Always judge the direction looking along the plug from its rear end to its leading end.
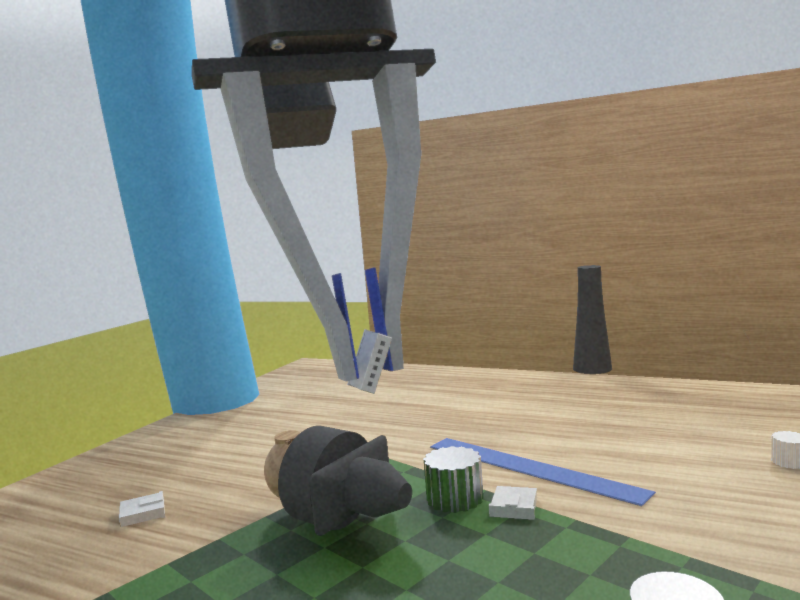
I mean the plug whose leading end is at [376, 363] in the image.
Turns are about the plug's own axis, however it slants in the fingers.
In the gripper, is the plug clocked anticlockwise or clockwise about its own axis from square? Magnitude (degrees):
Anticlockwise, 28°
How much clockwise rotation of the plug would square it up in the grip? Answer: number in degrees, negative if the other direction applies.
28
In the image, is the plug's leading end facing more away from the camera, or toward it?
Toward
